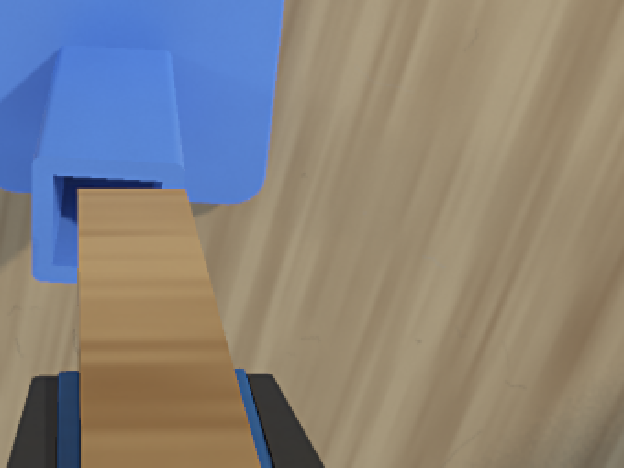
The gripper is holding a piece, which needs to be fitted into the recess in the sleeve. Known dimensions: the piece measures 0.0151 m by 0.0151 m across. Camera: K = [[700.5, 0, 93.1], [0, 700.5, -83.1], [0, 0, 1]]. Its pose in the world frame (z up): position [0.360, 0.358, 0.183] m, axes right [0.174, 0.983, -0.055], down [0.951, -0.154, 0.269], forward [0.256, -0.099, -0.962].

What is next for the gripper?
Swing the piece's rear end 4.7° left and 4.0° away from the camera, pivoting on its tip. Shift the piece 3.9 mm left and 13.2 mm away from the camera. Then push it straight in.
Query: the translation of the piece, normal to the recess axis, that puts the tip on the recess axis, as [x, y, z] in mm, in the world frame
[12.2, -6.3, 0.0]
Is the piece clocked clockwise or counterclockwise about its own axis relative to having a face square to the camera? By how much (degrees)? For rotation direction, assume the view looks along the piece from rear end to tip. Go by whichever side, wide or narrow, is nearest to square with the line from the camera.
Clockwise, 7.7°
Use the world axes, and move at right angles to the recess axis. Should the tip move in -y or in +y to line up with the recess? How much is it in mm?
-y, 6.3 mm
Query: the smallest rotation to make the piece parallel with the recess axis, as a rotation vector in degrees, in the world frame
[5, 3, 0]
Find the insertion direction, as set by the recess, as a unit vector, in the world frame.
[0.00, 0.00, -1.00]
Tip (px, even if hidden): (130, 232)
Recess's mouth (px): (105, 224)
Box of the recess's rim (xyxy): [52, 175, 162, 271]
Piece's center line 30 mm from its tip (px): (153, 422)
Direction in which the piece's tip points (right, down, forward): [-0.03, -0.20, 0.98]
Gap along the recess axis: 17.6 mm
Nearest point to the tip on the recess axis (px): (101, 306)
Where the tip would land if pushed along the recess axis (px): (130, 159)
